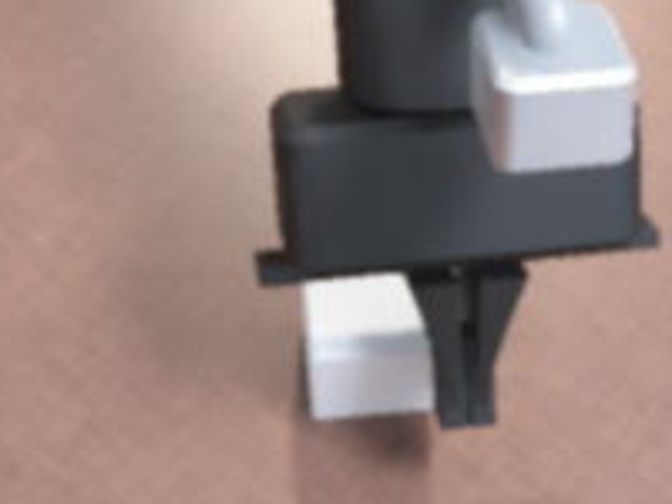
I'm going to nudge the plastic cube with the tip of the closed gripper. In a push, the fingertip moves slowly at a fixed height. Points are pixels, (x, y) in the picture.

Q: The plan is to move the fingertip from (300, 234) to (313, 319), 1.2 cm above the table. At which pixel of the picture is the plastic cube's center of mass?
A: (367, 333)

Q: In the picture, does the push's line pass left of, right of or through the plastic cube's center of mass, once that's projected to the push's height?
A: Left of it

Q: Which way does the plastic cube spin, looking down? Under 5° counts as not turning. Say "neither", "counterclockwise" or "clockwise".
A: counterclockwise
